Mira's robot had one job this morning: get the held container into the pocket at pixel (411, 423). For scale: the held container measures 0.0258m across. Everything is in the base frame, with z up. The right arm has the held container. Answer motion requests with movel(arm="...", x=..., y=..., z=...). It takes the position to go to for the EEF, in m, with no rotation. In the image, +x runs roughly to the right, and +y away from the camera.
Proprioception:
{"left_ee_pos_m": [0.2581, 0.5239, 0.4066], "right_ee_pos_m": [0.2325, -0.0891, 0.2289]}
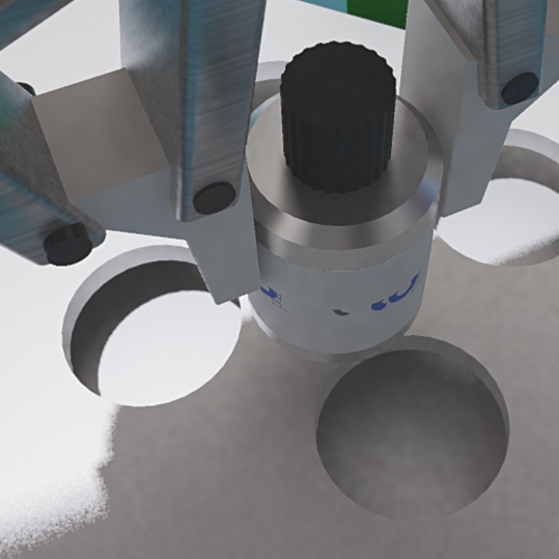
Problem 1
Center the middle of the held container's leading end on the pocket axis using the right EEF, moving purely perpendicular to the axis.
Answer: movel(arm="right", x=0.2421, y=-0.1056, z=0.2289)
